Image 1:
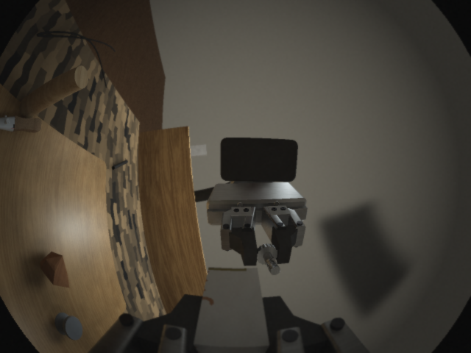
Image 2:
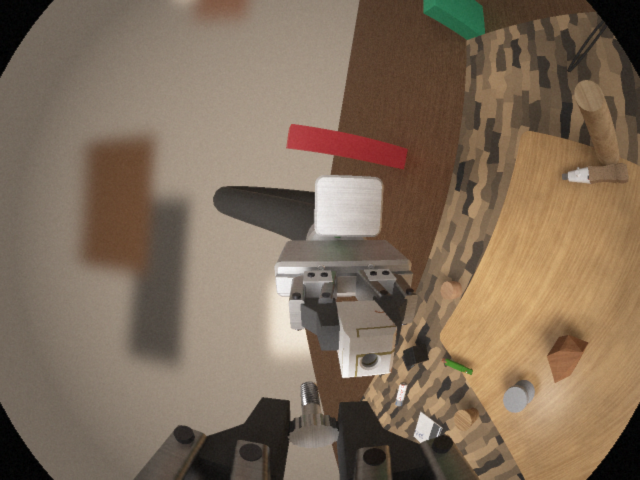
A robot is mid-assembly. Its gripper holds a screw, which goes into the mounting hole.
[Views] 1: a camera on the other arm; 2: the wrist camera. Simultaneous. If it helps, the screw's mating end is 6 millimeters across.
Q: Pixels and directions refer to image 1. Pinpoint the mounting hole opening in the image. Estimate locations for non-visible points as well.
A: (232, 284)
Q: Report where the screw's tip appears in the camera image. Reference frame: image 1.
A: (275, 271)
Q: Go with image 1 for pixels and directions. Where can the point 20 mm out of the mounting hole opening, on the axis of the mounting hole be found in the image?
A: (232, 258)
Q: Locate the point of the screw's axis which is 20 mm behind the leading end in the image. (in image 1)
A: (266, 253)
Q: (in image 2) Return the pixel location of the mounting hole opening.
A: (370, 361)
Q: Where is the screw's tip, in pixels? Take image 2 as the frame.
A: (308, 386)
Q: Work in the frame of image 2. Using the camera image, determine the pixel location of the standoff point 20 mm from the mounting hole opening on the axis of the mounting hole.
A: (384, 394)
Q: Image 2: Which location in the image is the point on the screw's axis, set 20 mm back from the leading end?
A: (313, 434)
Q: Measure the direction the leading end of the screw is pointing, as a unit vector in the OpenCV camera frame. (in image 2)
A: [-0.11, -0.17, 0.98]
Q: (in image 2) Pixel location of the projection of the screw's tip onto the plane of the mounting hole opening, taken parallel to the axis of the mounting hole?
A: (309, 369)
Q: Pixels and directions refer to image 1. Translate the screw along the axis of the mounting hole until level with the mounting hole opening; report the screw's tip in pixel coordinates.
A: (279, 285)
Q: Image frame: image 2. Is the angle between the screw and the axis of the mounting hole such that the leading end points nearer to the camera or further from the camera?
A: Nearer
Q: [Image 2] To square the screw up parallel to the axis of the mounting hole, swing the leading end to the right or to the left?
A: Right
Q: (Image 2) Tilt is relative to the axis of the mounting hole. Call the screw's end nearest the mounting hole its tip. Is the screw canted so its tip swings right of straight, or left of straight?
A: Left
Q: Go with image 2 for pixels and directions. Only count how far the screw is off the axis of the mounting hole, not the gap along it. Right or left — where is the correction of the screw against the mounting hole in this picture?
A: Right
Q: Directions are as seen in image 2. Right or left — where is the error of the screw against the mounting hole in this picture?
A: Left
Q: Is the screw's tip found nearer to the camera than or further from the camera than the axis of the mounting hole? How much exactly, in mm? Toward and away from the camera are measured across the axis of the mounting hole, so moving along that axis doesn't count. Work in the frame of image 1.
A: Further, 6.5 mm
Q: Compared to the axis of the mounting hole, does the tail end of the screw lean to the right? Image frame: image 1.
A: No
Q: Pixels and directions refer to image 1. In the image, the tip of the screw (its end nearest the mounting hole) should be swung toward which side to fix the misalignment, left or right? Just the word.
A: left
